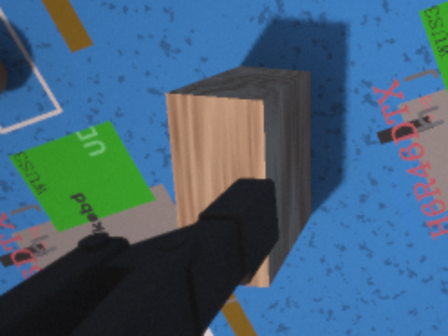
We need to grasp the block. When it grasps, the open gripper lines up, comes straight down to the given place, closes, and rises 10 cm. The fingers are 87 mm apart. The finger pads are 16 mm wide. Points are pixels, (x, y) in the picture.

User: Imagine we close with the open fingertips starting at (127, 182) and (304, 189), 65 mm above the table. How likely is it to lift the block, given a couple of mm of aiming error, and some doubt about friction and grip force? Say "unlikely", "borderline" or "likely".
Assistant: borderline
